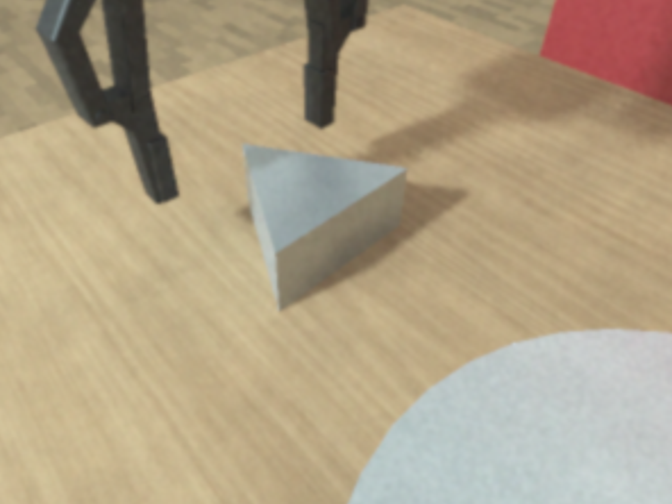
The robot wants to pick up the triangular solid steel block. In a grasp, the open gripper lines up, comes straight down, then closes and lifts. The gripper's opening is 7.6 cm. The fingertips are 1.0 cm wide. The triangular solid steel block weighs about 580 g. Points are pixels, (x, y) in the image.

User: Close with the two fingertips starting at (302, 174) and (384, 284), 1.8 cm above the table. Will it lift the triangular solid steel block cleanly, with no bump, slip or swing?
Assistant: No
